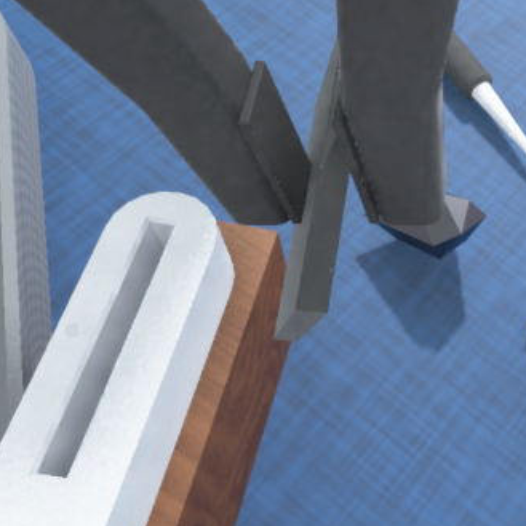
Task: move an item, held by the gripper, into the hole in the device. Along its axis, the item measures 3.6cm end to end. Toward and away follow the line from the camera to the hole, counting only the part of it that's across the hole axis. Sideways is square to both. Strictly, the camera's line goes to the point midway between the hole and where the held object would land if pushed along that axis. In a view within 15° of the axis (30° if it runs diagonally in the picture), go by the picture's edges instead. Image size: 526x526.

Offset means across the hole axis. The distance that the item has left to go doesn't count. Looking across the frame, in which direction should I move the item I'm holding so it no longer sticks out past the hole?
To the left.
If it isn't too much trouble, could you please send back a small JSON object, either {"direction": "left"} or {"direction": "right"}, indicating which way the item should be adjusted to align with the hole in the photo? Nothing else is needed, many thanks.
{"direction": "left"}
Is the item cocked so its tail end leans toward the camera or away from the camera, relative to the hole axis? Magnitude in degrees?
toward, 18°
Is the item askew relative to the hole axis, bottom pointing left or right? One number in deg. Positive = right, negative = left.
-3
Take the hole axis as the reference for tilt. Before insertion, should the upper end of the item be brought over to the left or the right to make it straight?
left
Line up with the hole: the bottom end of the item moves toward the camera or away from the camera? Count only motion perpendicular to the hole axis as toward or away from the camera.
toward
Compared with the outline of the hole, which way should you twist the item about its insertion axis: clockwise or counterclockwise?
Twist it clockwise.
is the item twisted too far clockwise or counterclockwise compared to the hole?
counterclockwise
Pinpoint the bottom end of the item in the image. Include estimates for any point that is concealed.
(307, 216)
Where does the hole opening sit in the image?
(111, 336)
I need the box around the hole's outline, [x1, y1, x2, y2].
[34, 219, 174, 477]
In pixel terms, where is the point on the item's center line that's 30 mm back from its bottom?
(331, 161)
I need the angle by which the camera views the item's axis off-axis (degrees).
14°
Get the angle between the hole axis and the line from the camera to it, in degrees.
27°
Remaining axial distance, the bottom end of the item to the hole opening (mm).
6.5 mm
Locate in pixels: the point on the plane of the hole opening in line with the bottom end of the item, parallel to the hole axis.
(310, 235)
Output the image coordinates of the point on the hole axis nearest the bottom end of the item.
(97, 320)
